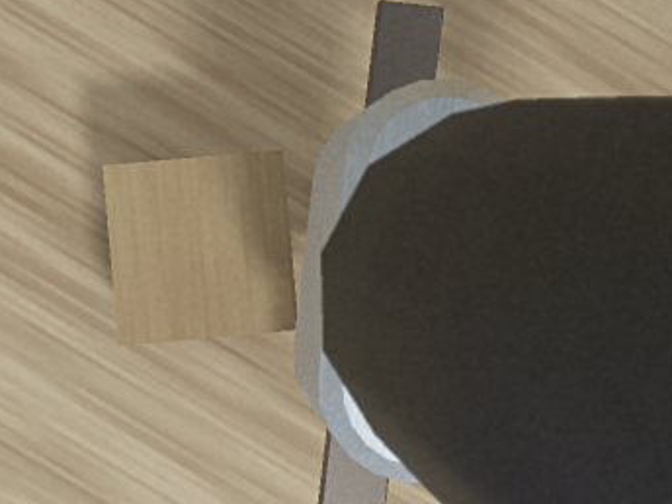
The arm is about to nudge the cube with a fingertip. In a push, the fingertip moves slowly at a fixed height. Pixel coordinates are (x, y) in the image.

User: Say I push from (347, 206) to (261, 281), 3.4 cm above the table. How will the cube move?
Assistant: It slides, and turns clockwise by about 20° (seen from above).
